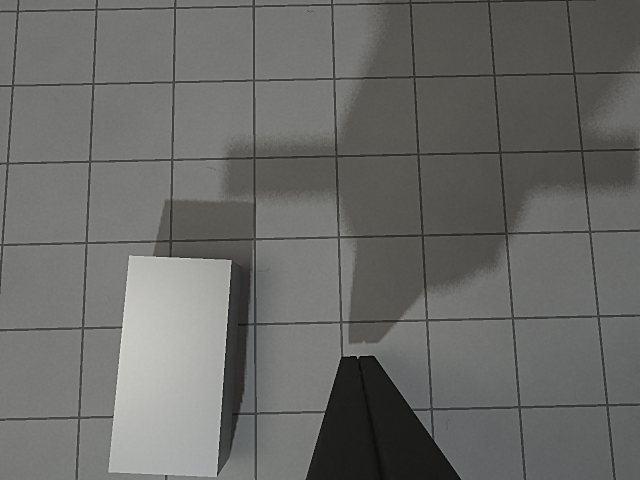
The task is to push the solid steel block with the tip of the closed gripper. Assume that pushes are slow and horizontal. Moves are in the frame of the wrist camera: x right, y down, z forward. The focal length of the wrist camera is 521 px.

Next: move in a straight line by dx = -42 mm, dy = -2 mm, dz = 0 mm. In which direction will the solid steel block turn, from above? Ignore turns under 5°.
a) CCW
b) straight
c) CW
b
